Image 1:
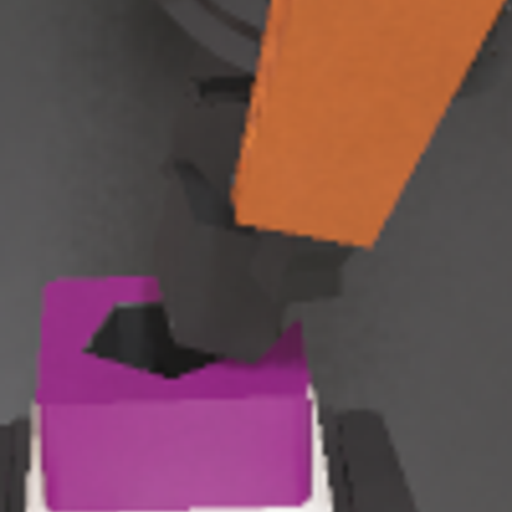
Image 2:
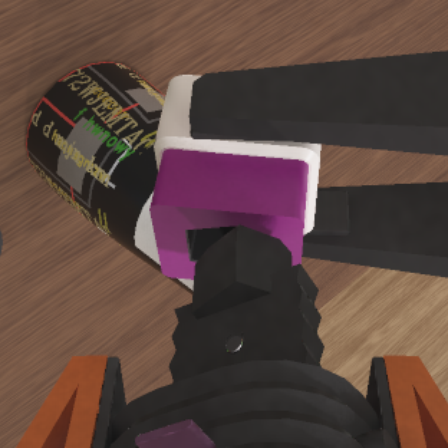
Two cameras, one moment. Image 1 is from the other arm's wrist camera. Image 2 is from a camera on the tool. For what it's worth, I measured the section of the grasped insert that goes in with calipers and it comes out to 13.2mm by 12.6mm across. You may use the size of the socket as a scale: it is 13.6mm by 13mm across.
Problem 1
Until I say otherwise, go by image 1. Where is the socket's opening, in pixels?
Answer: (170, 334)
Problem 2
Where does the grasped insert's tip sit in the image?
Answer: (220, 324)
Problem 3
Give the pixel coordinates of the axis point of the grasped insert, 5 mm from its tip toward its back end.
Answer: (235, 271)
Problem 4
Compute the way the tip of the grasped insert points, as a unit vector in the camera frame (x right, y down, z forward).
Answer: [-0.18, 0.83, 0.53]
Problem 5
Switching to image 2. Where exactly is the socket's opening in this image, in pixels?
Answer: (228, 249)
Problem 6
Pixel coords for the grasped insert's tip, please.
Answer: (245, 251)
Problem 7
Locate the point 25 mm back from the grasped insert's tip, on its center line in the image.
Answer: (245, 411)
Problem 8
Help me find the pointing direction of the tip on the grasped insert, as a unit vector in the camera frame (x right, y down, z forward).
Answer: [0.00, -0.57, 0.82]
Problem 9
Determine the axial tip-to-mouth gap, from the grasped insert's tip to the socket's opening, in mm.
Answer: 2.2 mm
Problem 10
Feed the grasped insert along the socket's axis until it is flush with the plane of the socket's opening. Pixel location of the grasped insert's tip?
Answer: (247, 237)
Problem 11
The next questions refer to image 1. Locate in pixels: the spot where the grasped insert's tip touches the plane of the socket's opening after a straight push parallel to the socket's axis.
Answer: (221, 349)
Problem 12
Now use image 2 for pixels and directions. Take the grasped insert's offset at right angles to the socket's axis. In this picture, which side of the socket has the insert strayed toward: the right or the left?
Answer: It has strayed toward the right.
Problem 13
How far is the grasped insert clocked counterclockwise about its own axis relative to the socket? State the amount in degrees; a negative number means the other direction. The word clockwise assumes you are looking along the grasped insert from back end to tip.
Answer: +28
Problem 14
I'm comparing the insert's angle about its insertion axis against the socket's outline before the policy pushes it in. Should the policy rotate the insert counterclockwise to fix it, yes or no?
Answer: No.
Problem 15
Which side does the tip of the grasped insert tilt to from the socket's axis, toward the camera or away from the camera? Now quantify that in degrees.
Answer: Away, 15°
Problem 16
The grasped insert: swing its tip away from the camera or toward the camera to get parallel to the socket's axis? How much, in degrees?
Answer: Toward, 15°
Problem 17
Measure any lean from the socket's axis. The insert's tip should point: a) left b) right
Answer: b
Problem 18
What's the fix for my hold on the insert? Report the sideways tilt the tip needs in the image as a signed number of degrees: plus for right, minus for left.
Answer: 5°
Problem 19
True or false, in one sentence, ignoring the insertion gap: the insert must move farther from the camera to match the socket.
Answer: True, it must move farther from the camera.
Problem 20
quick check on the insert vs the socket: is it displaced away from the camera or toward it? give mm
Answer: toward the camera, 4.1 mm
